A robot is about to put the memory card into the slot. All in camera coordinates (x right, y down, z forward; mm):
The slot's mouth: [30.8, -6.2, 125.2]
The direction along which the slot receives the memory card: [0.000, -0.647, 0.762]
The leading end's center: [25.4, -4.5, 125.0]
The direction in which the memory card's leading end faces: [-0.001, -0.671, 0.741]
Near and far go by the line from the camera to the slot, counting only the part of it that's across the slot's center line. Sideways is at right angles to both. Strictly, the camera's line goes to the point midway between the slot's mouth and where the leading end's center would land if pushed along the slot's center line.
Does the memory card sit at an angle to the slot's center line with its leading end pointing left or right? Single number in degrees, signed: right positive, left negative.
1

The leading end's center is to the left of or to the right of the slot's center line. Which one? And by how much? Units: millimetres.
left, 5.4 mm

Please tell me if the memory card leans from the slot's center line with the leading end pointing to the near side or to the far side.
near side
